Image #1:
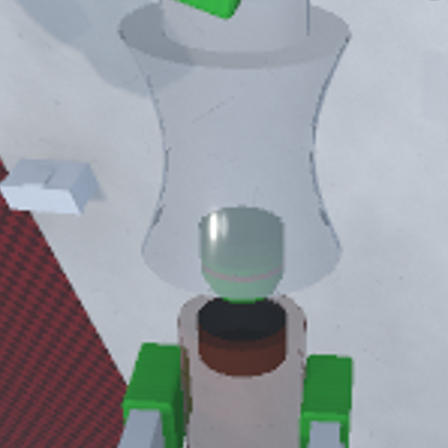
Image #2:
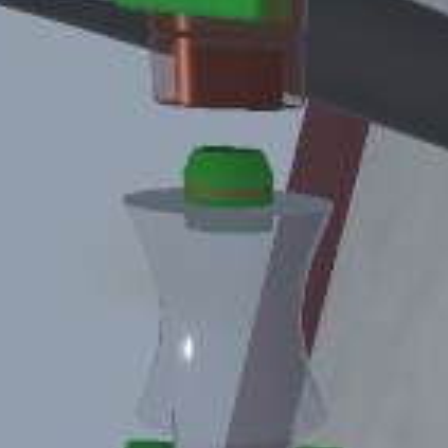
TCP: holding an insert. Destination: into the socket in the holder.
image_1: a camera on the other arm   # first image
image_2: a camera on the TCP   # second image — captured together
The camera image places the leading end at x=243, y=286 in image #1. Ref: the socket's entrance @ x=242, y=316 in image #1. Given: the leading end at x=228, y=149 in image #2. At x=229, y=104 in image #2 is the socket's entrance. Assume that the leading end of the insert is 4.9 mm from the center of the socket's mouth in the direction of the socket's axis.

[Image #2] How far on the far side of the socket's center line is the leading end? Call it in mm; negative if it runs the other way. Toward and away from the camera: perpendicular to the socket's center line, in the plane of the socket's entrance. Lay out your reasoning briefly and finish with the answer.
Image #2: leading end at x=228, y=149, socket at x=229, y=104
Image #1: leading end at x=243, y=286, socket at x=242, y=316
Let g be the gap along the axis, d the offset away from image #2's camera, and s the offset to the right in image #2
s ≈ -0.3 mm
In image #2 it looks 4.9 mm out along the axis: 1.0 g - 0.06 d = 4.9
In image #1 it looks 0.2 mm across the axis (right is positive): 0.96 d + 0.28 s = 0.2
Solving: g = 4.9 mm, d = 0.3 mm
So: 0.3
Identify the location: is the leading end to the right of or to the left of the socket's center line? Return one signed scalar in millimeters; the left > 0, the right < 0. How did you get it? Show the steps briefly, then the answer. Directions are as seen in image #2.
Leading end at x=228, y=149, socket at x=229, y=104
Gap along the axis ≈ 4.9 mm
Pushed straight in, it lands at x=227, y=104
Its miss has a component of 2.3 px to the left
Scale that way ≈ 8.58 px/mm
Offset = 2.3 / 8.58 = 0.3 mm
So: 0.3
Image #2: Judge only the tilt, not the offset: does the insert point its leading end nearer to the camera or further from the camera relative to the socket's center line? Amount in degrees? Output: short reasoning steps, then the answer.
Leading end at x=228, y=149
30 mm back along its center line: x=232, y=395
If it were straight, that would be at x=233, y=394
The difference has a component of 0.7 px nearer to the camera
At about 2.29 px/mm, that's 0.7 / 2.29 = 0.3 mm
Its rear end leans asin(0.3 / 30) = 1° that way, so its leading end points further from the camera
So: 1° further
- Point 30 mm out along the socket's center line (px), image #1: x=237, y=93
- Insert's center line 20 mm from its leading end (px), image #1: x=239, y=138
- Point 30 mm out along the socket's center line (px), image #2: x=234, y=358
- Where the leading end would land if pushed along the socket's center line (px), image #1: x=244, y=318
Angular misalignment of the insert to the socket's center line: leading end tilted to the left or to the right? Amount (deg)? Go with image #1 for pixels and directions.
1° right
